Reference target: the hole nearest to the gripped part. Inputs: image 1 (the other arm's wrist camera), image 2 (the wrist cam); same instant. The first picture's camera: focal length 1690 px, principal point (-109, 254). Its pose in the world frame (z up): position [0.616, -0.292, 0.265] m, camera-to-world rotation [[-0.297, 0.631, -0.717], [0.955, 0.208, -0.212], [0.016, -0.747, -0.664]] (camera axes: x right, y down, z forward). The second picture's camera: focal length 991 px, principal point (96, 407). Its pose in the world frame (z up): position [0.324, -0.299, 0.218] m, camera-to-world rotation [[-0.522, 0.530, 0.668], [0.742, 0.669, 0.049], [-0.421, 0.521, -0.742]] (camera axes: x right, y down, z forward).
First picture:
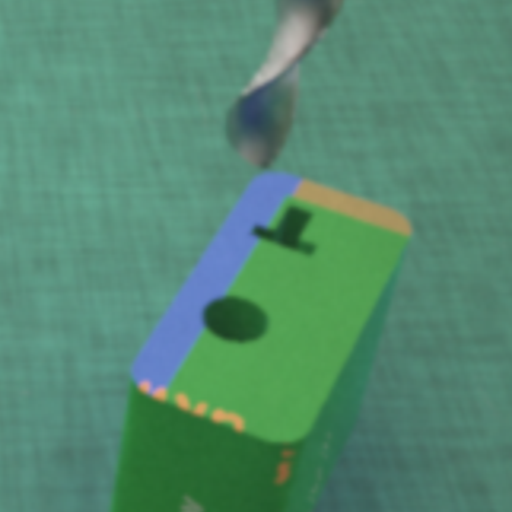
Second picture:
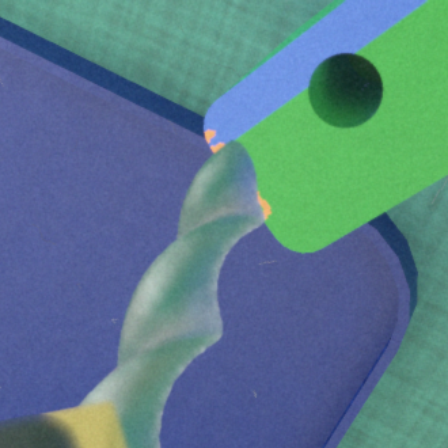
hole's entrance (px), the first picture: (235, 319)
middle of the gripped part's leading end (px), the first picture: (248, 149)
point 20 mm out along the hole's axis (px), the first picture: (252, 236)
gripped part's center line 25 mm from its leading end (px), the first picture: (296, 25)
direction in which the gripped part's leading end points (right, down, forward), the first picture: [-0.16, 0.73, 0.67]
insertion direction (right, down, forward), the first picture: [-0.02, 0.75, 0.66]
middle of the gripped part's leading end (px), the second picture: (238, 177)
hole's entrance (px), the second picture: (345, 91)
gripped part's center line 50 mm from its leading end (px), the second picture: (142, 392)
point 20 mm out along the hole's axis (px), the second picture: (313, 129)
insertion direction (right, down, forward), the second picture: [0.42, -0.52, 0.74]
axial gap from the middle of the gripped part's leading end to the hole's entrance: 41 mm
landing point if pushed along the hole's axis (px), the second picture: (316, 91)
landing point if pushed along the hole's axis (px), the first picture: (213, 326)
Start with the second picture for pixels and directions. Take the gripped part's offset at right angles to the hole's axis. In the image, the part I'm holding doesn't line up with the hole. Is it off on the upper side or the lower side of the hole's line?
lower
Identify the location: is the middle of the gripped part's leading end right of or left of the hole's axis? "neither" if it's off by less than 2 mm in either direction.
left
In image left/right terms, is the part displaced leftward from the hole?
Yes
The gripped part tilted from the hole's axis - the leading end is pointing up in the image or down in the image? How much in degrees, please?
up, 3°
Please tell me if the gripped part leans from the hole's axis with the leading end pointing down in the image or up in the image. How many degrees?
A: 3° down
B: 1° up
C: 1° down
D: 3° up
D
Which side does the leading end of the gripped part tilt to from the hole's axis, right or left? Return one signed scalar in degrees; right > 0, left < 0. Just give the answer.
-8
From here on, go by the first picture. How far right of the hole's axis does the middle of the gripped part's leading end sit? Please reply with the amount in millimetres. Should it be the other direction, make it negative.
-4
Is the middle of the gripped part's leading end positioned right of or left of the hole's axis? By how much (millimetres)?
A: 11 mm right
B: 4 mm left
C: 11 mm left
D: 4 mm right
B
